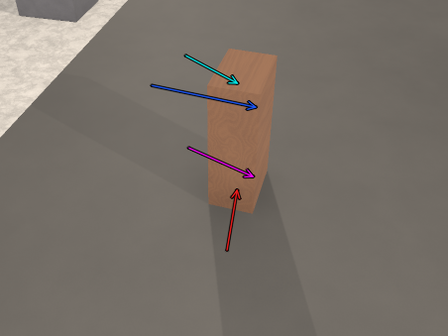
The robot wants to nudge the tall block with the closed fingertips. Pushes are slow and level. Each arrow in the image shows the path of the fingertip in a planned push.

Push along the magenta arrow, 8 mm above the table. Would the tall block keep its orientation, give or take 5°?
No.
